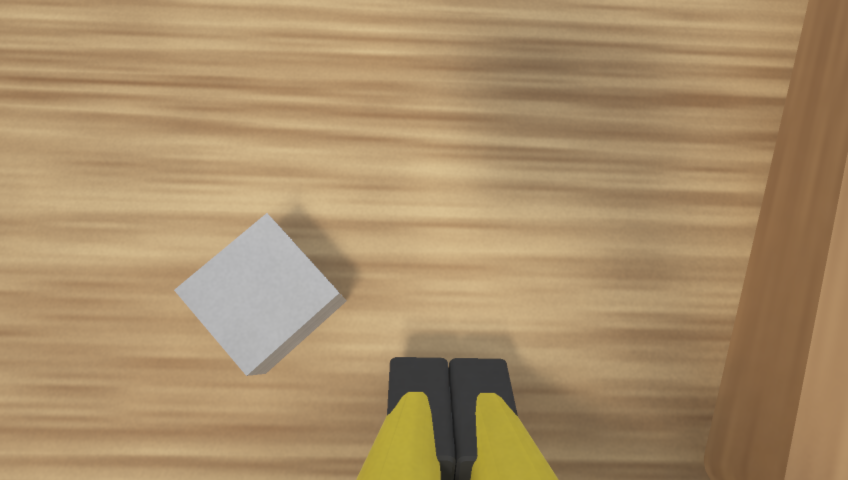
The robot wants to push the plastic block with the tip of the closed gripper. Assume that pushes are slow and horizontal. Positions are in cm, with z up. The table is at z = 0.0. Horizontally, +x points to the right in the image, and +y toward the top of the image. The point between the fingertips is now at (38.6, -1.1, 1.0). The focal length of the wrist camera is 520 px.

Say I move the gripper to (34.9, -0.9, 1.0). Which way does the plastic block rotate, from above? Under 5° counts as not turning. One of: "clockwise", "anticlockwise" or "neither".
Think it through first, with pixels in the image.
The push goes from (447, 374) to (253, 363).
In the image, it goes mostly left.
The center of mass is at (266, 295). Projected to the push's height, it's at (262, 294).
The push's line passes below the center of mass.
Pushing left, below the center of mass, turns it clockwise.
Answer: clockwise

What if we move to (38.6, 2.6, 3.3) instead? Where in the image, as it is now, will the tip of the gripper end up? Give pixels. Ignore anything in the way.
(456, 137)

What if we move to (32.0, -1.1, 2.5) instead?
(36, 377)

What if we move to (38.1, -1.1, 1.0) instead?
(420, 374)
